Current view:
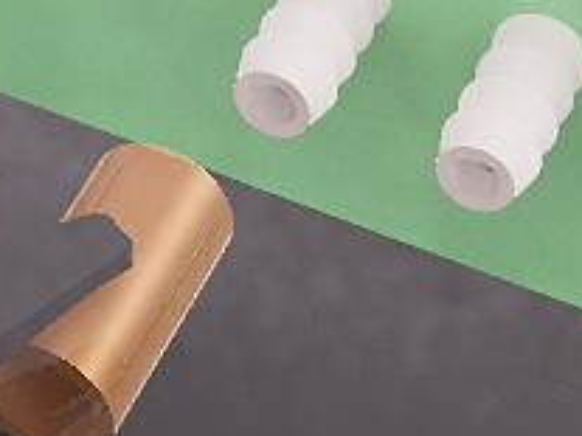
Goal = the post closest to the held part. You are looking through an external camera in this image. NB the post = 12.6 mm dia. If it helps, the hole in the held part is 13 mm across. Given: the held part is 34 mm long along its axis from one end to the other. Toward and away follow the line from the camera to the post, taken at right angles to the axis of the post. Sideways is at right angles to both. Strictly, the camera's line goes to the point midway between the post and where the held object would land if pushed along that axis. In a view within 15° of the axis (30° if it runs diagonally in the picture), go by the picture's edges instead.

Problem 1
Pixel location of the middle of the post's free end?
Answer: x=271, y=104
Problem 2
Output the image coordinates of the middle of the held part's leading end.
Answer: x=165, y=200
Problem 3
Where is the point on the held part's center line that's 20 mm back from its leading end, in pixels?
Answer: x=93, y=317
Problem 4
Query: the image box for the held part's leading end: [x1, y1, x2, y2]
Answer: [96, 141, 234, 258]
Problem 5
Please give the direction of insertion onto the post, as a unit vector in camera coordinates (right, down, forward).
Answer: [0.39, -0.76, 0.52]
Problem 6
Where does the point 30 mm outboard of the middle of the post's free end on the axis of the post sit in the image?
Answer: x=170, y=274
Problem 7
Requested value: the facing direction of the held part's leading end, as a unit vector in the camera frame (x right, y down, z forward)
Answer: [0.39, -0.76, 0.52]
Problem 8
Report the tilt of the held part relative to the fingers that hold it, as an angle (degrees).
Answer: 30
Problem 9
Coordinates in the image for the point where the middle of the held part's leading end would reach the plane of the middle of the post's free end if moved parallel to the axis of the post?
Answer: x=232, y=90
